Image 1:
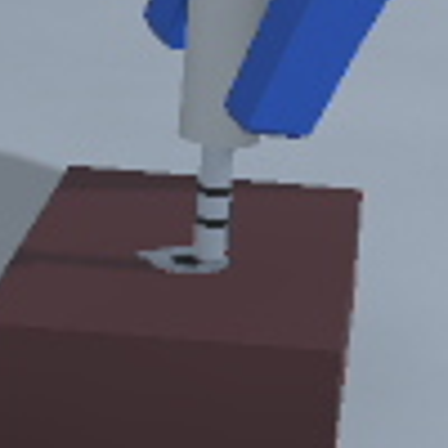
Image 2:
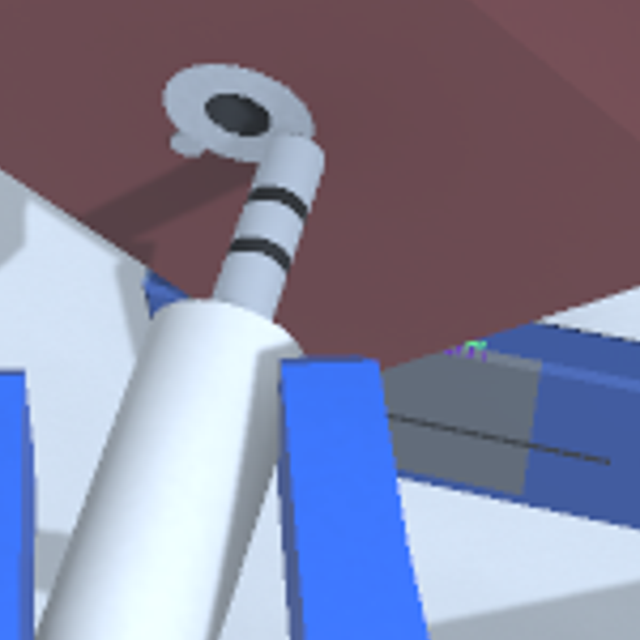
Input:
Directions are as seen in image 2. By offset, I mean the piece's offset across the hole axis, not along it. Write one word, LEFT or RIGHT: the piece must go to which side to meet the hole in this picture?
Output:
LEFT
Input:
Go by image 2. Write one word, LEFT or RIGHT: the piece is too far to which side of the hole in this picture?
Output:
RIGHT
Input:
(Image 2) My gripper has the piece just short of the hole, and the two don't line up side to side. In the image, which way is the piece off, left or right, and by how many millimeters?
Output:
Right, 3.8 mm
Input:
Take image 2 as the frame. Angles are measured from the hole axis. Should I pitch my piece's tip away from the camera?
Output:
No.
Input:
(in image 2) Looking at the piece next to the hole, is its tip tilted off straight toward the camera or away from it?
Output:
Its tip is tilted off away from the camera.
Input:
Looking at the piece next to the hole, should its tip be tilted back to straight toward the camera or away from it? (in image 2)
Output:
Its tip should be tilted back toward the camera.
